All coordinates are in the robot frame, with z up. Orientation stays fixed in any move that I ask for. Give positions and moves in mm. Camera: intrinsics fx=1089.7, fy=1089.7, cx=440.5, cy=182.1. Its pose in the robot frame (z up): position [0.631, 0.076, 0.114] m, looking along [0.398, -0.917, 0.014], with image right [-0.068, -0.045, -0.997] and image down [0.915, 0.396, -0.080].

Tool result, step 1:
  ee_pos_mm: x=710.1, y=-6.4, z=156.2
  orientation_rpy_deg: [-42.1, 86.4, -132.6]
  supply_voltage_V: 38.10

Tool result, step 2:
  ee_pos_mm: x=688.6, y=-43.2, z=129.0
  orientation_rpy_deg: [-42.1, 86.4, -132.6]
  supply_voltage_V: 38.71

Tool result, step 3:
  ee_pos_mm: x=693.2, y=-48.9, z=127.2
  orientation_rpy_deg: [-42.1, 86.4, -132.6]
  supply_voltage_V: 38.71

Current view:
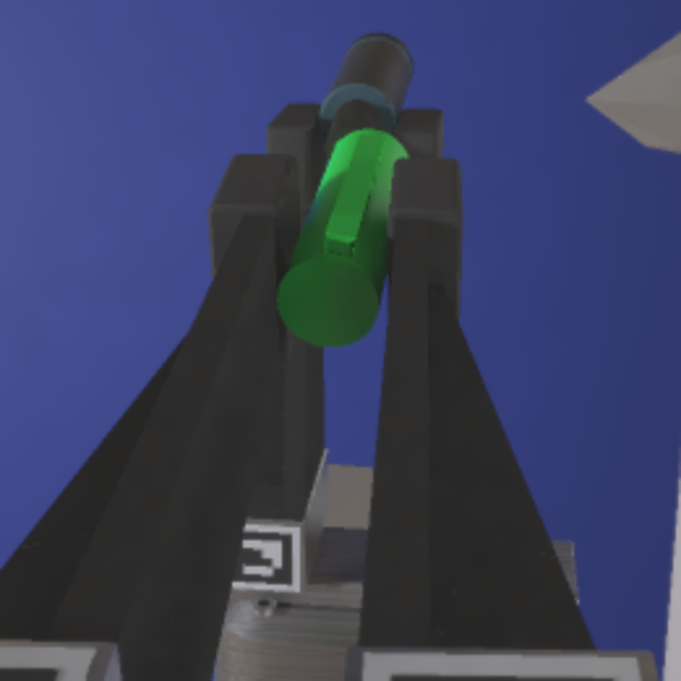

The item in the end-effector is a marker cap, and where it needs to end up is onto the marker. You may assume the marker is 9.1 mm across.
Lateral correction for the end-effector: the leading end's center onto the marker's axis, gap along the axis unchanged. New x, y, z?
x=704.6, y=-49.0, z=134.9
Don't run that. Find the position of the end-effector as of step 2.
x=688.6, y=-43.2, z=129.0
